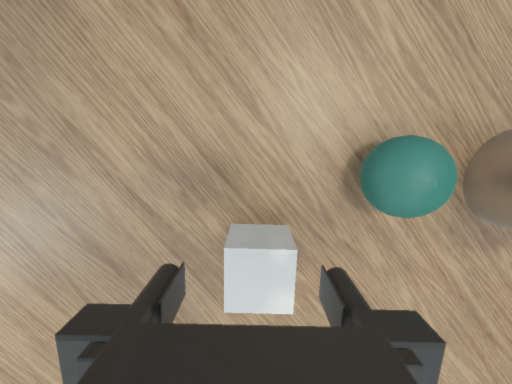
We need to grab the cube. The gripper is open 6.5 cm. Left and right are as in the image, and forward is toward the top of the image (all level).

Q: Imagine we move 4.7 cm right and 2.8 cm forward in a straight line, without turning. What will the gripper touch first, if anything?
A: Nothing
